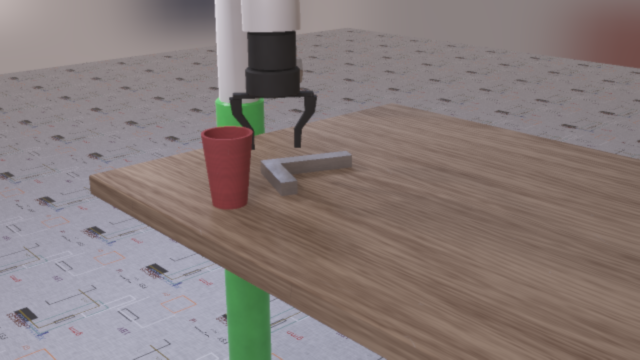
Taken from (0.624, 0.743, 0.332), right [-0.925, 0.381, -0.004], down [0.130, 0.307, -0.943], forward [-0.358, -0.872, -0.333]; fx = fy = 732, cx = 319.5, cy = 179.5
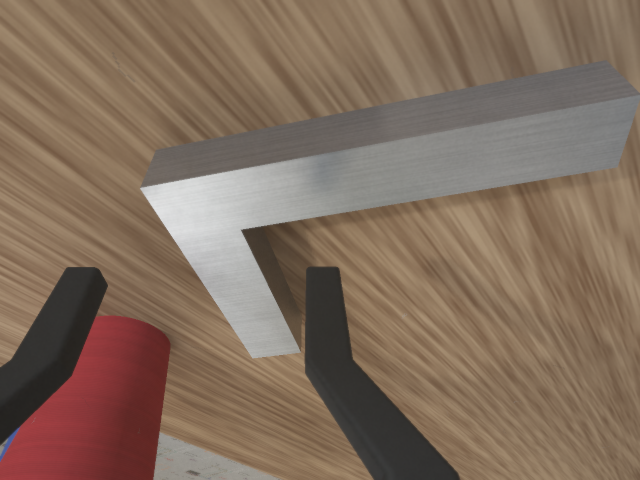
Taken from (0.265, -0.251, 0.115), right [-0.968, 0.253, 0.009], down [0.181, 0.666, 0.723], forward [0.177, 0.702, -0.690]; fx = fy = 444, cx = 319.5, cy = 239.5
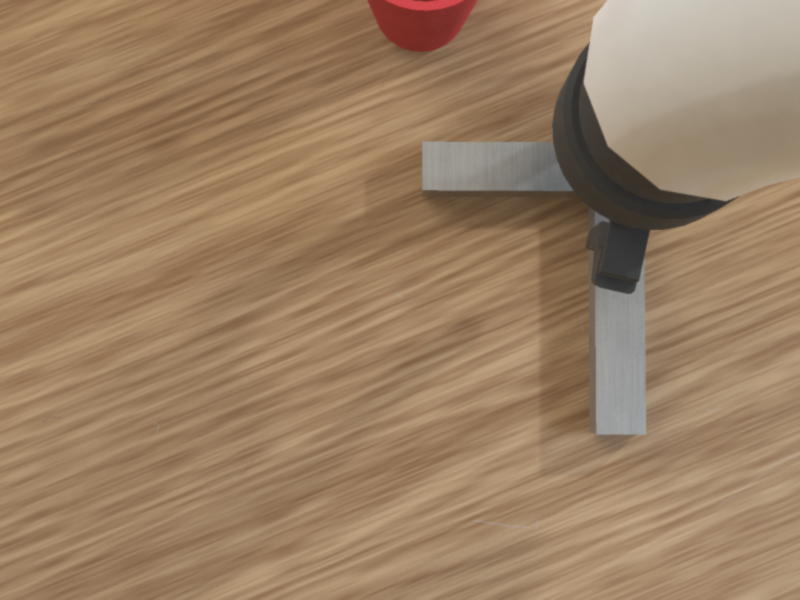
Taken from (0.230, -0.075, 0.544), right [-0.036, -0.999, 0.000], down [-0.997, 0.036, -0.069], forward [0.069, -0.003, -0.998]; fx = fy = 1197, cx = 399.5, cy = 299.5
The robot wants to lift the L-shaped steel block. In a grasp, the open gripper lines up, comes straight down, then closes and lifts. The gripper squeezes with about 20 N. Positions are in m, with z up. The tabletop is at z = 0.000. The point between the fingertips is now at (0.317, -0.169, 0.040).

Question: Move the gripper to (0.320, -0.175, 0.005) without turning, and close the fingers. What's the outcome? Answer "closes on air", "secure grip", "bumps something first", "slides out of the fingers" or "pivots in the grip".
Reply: bumps something first

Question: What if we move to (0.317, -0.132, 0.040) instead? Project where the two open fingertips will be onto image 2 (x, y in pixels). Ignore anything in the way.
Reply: (171, 346) and (337, 345)

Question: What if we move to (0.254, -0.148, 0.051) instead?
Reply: (356, 321) and (566, 320)

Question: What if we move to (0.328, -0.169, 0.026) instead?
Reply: (87, 246) and (272, 246)

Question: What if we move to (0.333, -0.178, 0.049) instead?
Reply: (12, 294) and (233, 294)

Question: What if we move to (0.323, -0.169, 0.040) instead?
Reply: (85, 281) and (286, 280)

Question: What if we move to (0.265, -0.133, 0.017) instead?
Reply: (324, 262) and (483, 262)

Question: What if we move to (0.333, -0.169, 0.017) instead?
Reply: (83, 228) and (258, 228)
